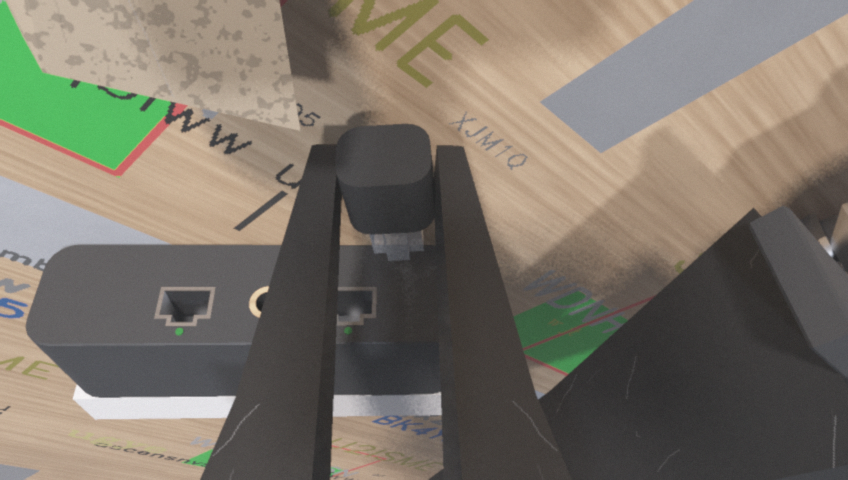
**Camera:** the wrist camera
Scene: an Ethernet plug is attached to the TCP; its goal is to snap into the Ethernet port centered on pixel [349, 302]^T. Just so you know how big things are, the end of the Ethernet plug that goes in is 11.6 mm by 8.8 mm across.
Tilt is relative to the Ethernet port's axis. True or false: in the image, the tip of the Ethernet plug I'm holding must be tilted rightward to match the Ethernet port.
False
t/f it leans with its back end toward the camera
true
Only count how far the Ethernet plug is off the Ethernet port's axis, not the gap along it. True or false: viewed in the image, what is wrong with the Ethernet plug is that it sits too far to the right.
True
